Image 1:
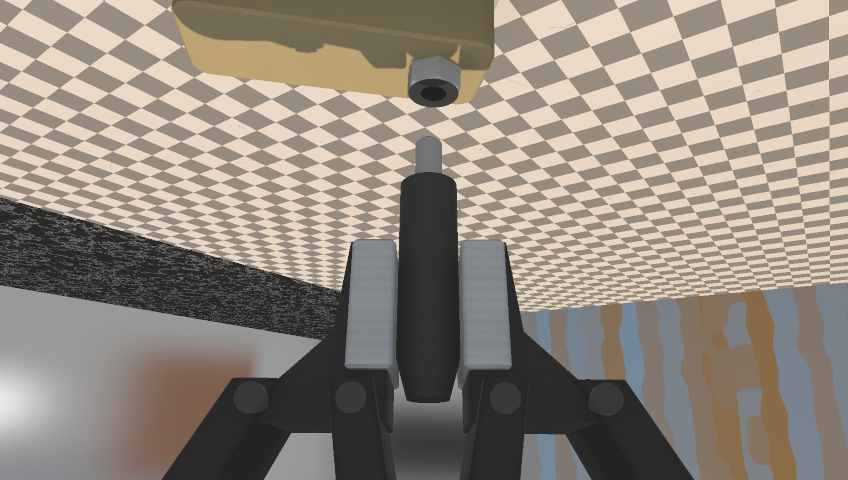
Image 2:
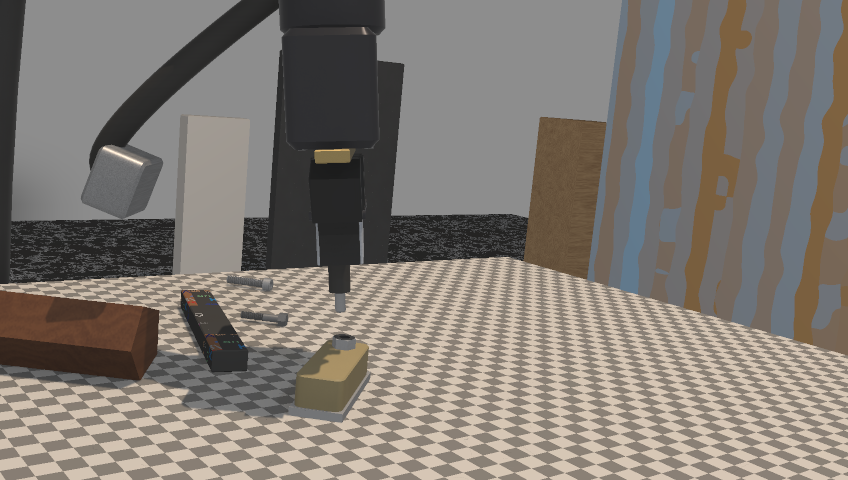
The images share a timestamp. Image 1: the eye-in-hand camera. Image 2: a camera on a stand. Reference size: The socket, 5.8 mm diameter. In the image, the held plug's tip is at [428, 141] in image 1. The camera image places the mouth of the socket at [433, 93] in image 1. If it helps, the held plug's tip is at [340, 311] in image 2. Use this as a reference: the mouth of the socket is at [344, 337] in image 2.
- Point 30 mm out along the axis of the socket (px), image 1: [430, 219]
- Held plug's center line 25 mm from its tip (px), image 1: [428, 250]
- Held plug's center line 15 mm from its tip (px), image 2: [339, 283]
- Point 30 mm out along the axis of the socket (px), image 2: [349, 281]
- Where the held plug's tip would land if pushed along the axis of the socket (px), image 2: [338, 337]
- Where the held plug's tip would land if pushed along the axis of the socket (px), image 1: [430, 85]
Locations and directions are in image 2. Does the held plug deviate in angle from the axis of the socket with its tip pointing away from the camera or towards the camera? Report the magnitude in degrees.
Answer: 1.3° towards
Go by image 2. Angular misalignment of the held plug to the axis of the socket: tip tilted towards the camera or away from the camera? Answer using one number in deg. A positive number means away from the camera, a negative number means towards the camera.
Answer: -1.3
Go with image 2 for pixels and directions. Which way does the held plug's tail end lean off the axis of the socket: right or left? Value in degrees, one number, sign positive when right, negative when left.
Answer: -6.5
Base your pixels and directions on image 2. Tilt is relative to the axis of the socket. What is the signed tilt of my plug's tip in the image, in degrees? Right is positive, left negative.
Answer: 6.5°
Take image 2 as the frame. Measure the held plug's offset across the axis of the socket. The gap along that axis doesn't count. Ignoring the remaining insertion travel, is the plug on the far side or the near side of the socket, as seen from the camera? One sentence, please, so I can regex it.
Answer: It is on the near side.
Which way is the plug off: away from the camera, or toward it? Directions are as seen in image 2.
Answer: toward
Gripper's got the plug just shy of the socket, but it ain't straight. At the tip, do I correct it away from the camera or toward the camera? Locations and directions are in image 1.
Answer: Toward
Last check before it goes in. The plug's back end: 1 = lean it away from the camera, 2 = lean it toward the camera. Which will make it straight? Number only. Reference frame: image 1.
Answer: 1
